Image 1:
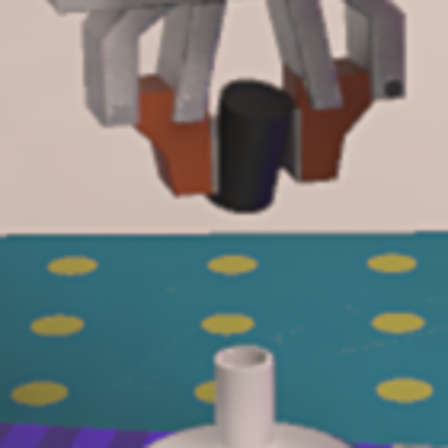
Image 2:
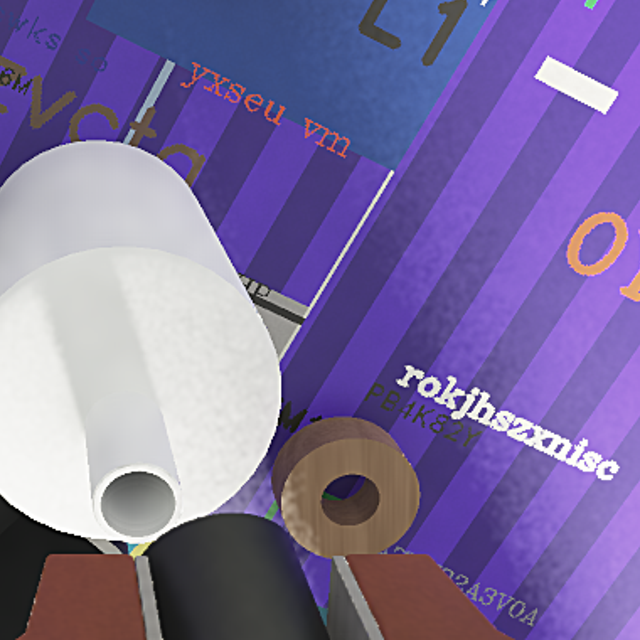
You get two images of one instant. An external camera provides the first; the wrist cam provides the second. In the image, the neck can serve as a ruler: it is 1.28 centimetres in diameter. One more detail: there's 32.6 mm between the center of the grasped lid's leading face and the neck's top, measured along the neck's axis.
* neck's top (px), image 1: (244, 357)
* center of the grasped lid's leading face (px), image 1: (237, 194)
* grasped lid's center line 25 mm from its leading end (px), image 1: (257, 99)
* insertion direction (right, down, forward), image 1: [0.00, 0.93, 0.37]
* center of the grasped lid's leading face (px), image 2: (212, 564)
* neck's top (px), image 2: (138, 504)
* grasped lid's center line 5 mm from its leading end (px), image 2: (227, 610)
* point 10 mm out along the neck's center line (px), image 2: (146, 552)
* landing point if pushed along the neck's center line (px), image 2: (168, 399)
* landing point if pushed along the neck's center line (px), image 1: (240, 329)
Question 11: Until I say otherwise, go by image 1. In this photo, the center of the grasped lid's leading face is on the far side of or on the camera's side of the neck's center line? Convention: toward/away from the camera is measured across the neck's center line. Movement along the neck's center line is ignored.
far side
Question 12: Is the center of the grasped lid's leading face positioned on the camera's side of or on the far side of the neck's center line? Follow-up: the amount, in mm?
far side, 16.4 mm
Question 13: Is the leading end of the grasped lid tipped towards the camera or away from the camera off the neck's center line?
away
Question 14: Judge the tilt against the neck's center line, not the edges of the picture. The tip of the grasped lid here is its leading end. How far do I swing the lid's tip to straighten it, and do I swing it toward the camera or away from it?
15°, toward the camera
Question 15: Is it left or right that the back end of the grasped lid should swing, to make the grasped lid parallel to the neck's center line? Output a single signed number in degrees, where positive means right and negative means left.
-11
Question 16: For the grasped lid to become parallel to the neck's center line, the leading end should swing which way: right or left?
right
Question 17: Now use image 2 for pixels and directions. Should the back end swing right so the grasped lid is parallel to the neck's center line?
no
